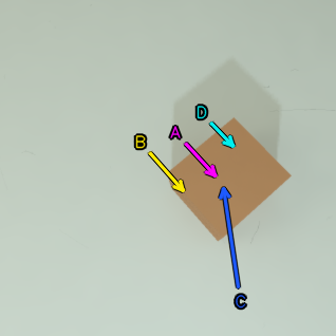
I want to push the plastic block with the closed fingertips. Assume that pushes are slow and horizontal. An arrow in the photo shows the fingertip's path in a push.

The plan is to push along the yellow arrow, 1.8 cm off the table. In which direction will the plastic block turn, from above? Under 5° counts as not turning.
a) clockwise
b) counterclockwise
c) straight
b
